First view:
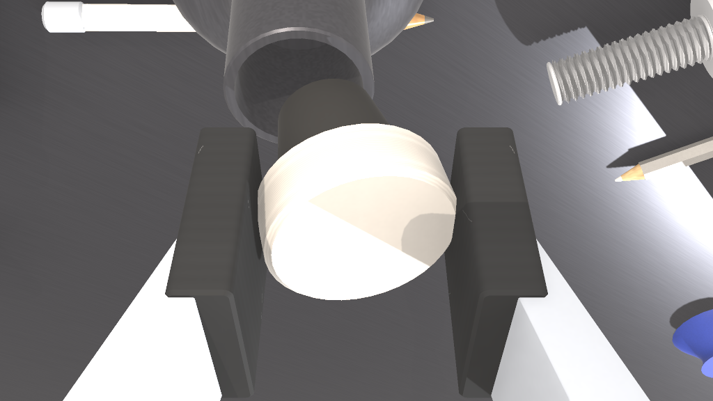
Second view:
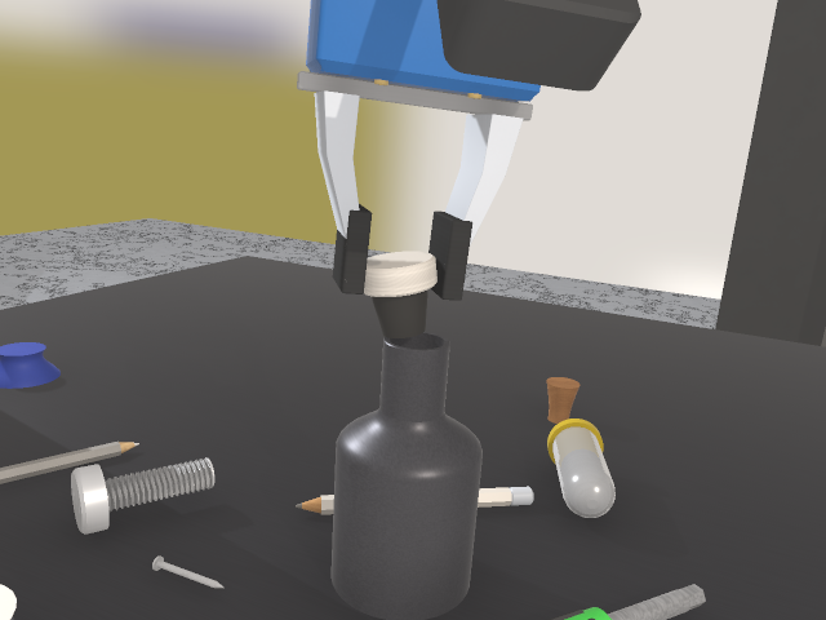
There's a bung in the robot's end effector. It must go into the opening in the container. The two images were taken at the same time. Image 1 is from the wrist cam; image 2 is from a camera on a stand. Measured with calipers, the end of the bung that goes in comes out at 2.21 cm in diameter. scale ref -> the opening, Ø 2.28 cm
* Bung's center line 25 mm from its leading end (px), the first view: [358, 221]
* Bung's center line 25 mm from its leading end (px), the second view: [397, 271]
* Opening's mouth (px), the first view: [299, 92]
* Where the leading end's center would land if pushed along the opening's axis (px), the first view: [325, 108]
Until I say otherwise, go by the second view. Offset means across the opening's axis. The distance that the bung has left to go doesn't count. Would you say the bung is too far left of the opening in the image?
Yes
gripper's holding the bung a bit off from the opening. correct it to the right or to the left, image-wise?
to the right
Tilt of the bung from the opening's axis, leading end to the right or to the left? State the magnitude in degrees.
Right, 10°
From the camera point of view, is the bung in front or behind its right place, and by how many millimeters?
Behind, 2.5 mm
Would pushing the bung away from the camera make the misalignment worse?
Yes
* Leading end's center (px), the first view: [326, 117]
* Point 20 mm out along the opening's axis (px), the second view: [420, 291]
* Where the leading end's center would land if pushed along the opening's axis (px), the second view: [403, 337]
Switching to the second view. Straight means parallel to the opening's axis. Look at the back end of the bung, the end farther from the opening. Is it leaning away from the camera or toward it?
Toward it
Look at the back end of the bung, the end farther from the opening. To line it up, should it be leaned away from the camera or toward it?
Away
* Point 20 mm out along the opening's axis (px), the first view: [299, 172]
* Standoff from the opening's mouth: 2.6 mm
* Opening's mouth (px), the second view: [416, 340]
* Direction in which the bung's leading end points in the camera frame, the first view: [-0.23, -0.72, 0.65]
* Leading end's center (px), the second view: [404, 331]
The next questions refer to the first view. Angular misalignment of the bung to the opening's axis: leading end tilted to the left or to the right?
Left
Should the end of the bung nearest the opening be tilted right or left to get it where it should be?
right
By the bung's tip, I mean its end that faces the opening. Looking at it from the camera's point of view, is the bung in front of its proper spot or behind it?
behind
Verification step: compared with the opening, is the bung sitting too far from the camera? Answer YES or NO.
YES
